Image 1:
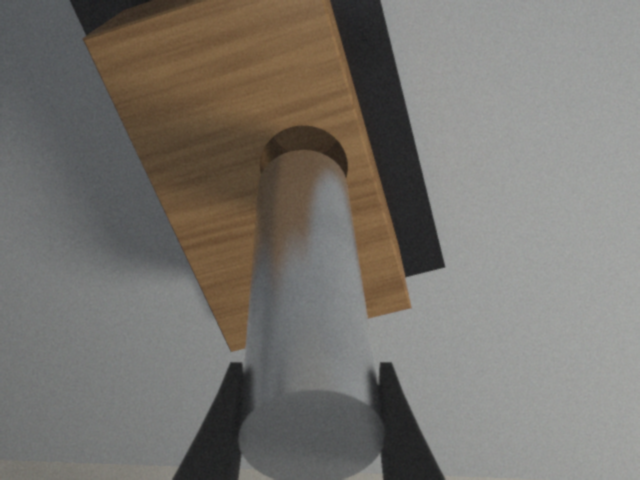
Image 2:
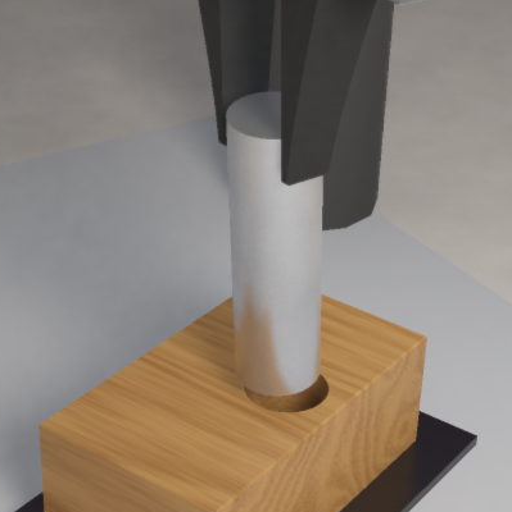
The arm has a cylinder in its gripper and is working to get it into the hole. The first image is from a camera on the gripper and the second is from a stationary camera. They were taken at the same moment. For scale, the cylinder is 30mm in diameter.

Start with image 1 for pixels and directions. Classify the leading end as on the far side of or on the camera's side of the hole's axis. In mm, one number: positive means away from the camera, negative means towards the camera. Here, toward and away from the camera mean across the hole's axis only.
4

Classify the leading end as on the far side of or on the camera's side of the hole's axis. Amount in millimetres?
Far side, 4 mm

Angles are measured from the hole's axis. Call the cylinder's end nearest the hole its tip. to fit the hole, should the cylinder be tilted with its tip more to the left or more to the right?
right

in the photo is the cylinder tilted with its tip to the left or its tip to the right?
left

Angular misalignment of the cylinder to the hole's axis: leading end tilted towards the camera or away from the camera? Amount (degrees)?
Towards, 5°

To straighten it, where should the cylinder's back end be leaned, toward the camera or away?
It should be leaned toward the camera.

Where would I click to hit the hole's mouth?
(303, 167)

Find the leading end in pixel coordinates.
(302, 190)

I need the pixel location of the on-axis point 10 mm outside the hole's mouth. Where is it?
(303, 179)

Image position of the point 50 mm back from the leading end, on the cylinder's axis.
(306, 283)

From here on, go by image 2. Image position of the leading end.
(277, 368)

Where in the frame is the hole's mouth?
(286, 387)

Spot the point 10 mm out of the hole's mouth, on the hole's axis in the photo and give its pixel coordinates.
(287, 364)

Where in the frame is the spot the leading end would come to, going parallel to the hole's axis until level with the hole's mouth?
(276, 390)

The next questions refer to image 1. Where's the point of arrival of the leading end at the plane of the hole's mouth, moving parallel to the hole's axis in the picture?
(303, 178)

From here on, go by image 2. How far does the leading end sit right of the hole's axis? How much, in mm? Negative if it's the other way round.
-3
